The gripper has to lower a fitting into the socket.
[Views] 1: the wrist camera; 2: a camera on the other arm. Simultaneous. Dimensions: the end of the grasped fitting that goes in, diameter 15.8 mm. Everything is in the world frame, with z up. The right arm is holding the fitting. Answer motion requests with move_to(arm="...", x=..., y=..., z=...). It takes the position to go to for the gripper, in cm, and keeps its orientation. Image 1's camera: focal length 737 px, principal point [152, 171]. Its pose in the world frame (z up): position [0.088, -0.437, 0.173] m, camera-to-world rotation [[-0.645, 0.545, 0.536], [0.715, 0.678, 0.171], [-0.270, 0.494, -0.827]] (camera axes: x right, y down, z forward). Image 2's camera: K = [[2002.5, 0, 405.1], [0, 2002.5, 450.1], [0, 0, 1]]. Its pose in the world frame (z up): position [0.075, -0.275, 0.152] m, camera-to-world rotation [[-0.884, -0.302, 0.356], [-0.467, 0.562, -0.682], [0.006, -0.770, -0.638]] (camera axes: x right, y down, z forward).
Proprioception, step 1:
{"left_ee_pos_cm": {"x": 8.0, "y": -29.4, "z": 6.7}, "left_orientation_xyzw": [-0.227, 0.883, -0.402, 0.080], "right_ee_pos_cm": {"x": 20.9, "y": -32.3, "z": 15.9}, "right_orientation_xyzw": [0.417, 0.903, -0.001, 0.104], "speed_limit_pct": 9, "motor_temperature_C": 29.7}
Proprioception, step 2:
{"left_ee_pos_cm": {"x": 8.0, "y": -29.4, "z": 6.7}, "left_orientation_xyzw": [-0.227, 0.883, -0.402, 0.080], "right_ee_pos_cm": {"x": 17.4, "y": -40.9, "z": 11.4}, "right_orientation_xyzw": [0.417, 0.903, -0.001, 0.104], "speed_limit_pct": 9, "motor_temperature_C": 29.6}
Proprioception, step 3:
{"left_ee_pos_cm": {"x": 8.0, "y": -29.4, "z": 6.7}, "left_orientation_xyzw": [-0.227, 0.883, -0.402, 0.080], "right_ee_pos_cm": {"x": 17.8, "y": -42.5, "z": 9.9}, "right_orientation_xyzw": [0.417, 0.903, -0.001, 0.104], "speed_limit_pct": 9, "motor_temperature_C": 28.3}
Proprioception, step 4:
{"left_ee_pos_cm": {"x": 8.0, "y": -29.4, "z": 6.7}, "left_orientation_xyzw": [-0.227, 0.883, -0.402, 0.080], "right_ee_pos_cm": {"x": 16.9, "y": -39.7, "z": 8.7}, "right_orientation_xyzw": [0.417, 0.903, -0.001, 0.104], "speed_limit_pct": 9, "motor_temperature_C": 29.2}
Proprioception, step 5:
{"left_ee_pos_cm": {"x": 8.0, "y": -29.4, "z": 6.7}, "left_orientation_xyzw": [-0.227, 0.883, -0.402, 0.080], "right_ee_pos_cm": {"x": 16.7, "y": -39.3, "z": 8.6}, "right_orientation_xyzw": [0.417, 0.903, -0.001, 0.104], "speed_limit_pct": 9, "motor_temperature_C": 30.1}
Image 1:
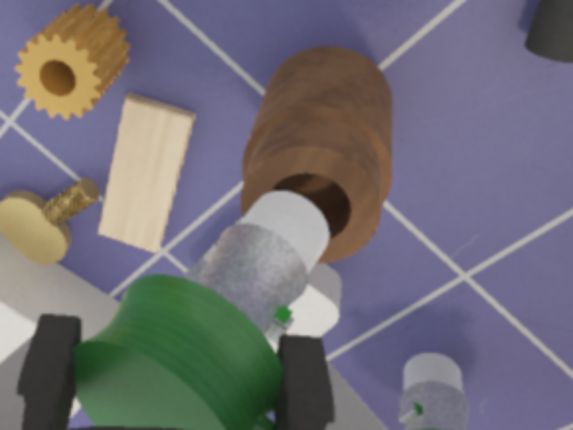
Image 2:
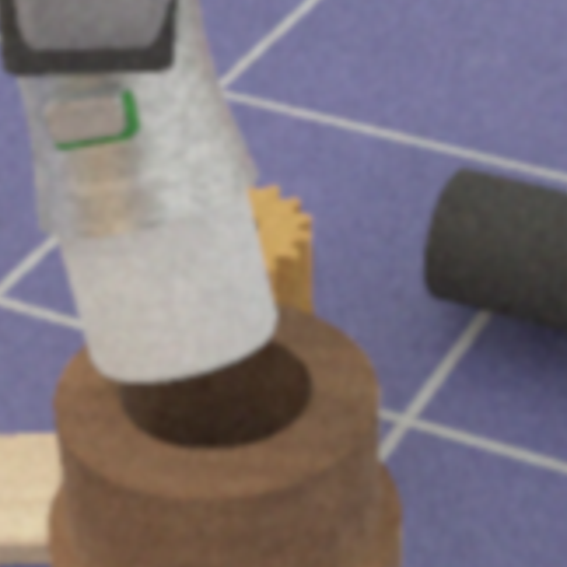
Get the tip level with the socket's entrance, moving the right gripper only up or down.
move_to(arm="right", x=16.7, y=-39.3, z=8.3)
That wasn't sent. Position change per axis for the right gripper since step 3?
{"x": -1.1, "y": 3.2, "z": -1.3}
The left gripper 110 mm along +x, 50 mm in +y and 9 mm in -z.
move_to(arm="left", x=19.0, y=-24.4, z=5.8)
